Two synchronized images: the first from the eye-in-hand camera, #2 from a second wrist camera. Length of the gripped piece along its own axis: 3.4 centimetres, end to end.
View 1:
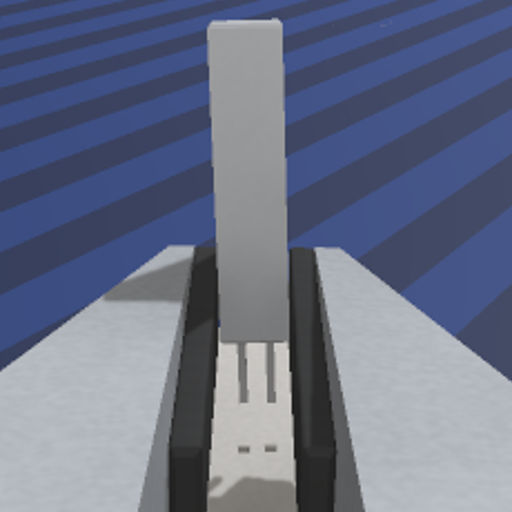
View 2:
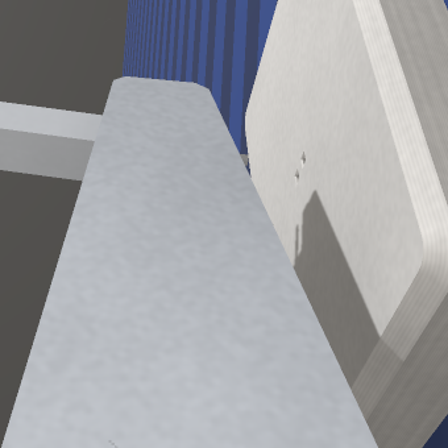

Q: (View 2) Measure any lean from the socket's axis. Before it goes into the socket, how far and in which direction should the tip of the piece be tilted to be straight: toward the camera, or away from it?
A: 6° away from the camera
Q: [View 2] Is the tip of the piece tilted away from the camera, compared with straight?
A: No
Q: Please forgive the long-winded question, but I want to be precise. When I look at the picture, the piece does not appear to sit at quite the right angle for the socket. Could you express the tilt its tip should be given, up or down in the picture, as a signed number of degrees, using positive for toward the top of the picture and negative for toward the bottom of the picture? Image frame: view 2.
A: +3°
